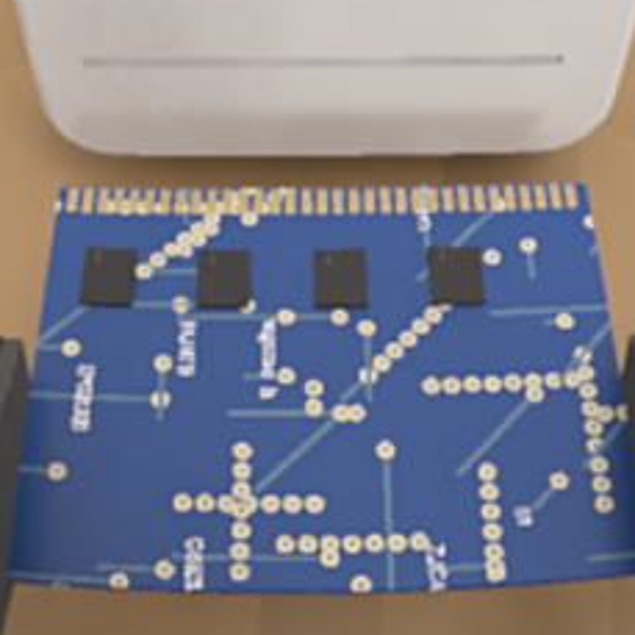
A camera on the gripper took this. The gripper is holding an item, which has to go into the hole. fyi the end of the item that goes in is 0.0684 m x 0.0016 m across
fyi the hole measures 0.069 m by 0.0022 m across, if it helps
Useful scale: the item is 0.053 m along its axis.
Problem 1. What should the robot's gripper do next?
It's lined up and straight, so slide it straight in.
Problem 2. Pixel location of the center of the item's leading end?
(323, 190)
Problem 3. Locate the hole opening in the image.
(321, 63)
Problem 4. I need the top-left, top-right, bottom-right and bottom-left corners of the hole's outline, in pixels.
(84, 58), (558, 55), (556, 65), (86, 68)
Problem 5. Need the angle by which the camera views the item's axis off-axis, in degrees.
54.8°
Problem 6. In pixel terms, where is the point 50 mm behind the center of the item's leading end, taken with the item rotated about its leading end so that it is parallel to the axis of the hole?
(328, 569)
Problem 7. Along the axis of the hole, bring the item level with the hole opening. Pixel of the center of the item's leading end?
(321, 63)
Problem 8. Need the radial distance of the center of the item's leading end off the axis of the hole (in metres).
0.000 m
